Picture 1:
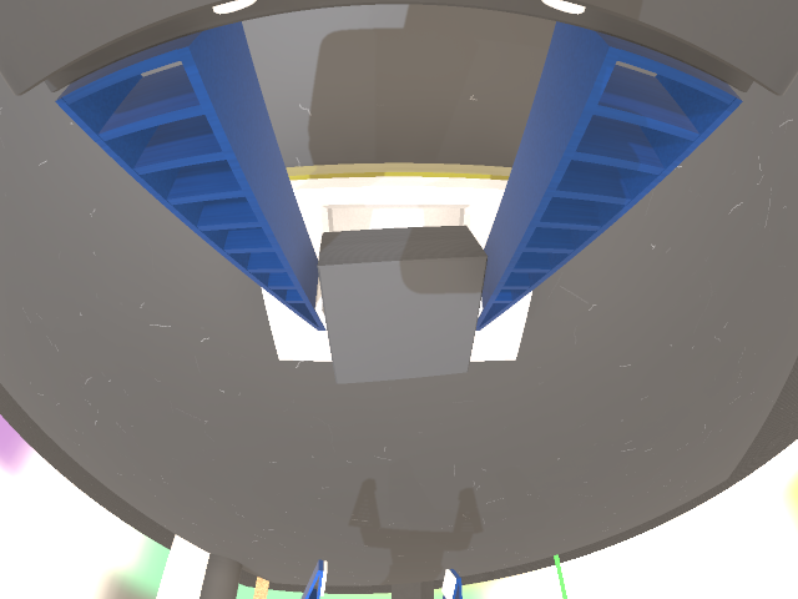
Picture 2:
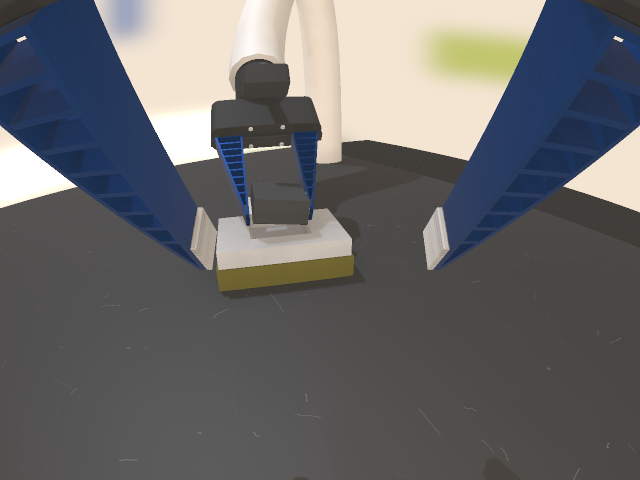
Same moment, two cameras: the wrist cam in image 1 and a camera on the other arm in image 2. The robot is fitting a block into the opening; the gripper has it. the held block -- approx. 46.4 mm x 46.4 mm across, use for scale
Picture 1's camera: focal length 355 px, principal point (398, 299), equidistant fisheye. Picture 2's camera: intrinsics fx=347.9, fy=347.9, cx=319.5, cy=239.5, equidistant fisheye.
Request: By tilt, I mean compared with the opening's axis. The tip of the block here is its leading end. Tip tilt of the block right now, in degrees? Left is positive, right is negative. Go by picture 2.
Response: +7°
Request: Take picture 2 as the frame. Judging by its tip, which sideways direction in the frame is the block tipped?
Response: Left
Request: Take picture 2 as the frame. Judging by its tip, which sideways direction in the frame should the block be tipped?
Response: Right
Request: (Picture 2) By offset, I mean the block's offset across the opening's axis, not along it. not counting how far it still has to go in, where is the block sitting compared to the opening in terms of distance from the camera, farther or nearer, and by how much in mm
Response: nearer, 1 mm
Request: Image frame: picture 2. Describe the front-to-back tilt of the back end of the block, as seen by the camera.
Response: Leaning toward the camera
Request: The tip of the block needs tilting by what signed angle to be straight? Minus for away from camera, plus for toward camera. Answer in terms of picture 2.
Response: +2°
